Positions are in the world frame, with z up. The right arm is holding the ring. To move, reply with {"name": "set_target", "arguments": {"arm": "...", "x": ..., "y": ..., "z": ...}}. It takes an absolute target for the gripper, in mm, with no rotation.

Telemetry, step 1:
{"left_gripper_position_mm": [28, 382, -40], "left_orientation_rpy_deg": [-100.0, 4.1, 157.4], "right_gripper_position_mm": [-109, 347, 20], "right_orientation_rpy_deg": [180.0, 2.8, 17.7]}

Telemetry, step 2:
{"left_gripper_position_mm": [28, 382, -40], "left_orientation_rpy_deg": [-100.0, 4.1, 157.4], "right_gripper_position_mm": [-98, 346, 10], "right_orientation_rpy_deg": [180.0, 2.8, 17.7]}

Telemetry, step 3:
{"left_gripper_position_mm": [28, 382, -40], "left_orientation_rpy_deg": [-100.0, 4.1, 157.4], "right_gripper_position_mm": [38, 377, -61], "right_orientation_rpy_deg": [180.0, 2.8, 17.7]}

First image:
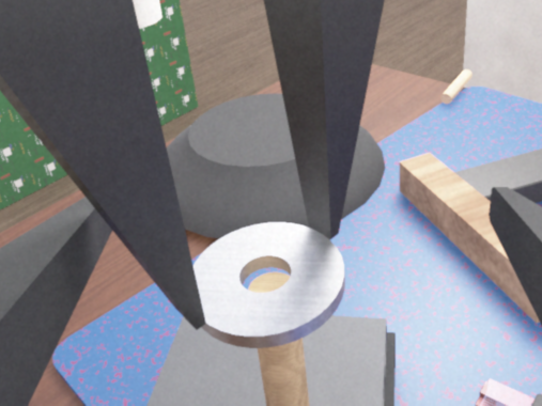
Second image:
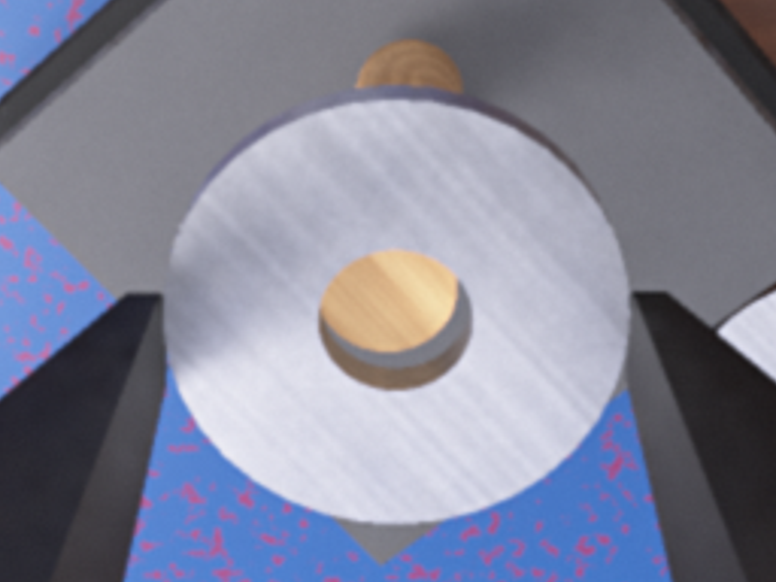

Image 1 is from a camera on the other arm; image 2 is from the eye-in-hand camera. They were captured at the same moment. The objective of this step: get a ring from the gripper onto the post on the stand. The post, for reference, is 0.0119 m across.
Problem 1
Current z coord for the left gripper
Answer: -40

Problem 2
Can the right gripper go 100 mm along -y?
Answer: {"name": "set_target", "arguments": {"arm": "right", "x": 38, "y": 277, "z": -61}}
